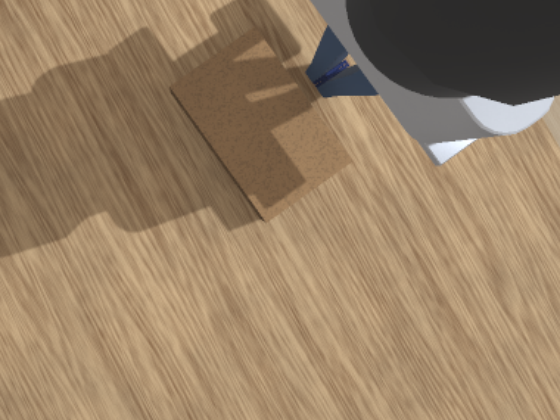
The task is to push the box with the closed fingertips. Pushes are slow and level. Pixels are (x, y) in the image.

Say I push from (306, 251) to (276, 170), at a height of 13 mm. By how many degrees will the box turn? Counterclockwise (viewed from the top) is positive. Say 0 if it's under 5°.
0
